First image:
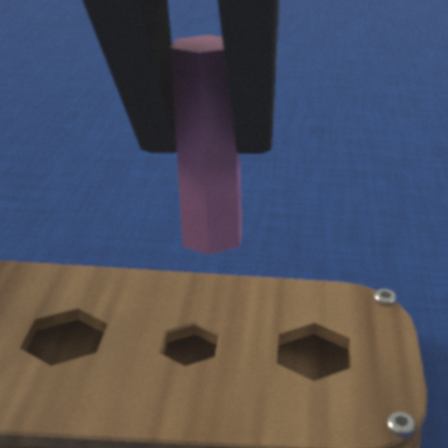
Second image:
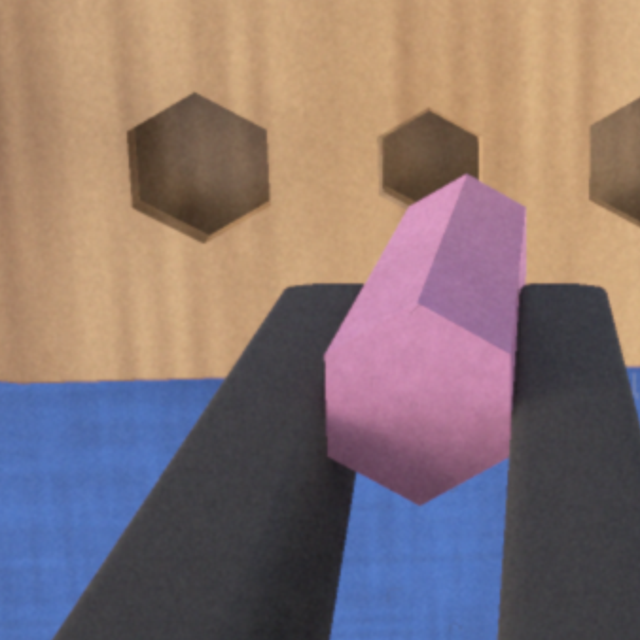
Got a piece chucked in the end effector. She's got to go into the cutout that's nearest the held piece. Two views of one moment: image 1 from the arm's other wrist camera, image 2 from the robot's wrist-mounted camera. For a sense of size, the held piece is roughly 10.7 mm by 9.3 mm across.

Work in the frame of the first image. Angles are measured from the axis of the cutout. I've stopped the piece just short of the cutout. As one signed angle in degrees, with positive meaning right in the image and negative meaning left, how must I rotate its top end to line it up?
3°
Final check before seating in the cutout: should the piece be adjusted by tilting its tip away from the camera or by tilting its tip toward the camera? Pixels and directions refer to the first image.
It should be adjusted by tilting its tip 5° away from the camera.
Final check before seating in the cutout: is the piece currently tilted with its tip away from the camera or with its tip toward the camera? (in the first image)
It is tilted with its tip 5° toward the camera.
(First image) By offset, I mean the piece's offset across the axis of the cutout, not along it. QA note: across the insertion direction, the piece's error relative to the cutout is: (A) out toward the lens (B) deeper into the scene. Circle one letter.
A
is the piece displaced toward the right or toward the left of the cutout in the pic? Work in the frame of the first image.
toward the right
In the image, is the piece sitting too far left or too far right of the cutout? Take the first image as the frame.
Right
